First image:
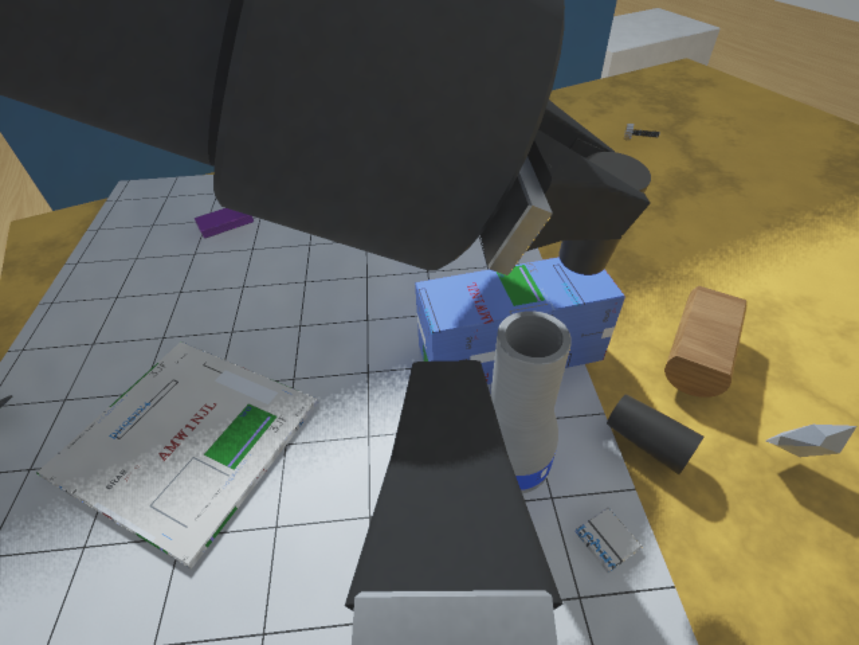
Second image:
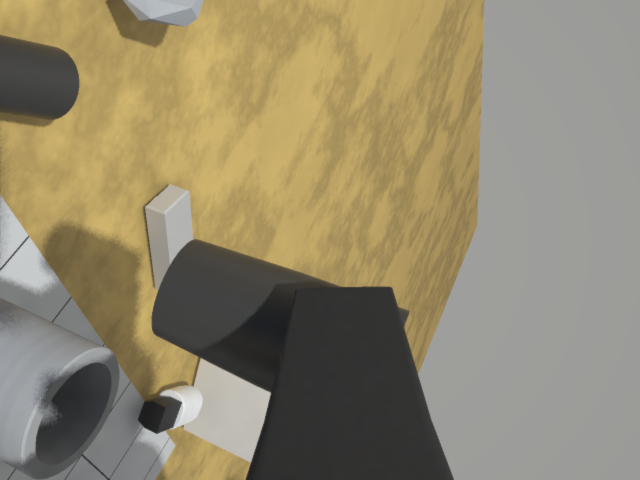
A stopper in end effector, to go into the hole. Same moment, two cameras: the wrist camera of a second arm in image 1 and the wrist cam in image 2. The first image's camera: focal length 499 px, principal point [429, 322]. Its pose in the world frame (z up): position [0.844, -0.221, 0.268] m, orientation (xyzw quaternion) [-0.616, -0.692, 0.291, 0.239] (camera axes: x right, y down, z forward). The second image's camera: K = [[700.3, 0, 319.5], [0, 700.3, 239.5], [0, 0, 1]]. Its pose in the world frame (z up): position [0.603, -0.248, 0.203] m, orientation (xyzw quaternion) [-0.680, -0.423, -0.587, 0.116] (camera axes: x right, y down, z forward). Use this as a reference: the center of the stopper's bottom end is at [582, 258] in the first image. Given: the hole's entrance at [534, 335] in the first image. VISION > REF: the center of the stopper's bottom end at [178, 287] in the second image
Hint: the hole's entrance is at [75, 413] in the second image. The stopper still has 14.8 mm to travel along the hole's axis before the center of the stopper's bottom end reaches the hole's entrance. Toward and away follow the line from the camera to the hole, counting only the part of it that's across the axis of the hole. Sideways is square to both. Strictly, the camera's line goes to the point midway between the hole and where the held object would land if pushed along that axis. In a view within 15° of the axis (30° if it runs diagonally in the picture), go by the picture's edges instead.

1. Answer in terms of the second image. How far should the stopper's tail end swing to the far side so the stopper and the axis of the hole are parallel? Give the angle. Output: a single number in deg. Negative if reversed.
-6.7

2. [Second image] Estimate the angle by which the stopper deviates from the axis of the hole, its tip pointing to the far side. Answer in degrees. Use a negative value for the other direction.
-6.7

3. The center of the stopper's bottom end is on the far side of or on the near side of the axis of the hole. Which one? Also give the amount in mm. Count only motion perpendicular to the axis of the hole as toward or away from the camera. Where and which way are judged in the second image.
Near side, 16.5 mm

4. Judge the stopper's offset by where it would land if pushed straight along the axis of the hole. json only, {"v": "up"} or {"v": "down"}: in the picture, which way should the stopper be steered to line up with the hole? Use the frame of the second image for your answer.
{"v": "down"}

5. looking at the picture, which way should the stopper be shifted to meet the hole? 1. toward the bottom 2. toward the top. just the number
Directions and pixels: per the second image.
1

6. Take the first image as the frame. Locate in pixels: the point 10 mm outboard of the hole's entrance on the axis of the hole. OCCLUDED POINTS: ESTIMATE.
[537, 316]

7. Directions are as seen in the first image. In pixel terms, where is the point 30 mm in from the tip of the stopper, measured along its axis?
[608, 190]

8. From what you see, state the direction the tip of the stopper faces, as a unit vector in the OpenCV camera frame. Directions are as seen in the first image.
[-0.04, 0.62, 0.78]

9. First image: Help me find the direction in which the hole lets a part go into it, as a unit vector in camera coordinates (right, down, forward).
[0.03, 0.70, 0.72]

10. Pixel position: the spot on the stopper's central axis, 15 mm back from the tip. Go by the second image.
[259, 320]

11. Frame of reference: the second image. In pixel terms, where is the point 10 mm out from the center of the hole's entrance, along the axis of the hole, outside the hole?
[119, 435]

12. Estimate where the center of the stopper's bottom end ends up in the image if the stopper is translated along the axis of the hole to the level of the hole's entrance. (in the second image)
[107, 257]

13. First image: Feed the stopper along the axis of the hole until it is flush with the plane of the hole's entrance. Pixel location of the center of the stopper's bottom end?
[575, 288]

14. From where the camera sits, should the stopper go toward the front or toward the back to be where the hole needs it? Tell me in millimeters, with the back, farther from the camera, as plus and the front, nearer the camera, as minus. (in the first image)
-29.7 mm

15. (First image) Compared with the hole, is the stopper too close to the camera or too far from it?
Too far
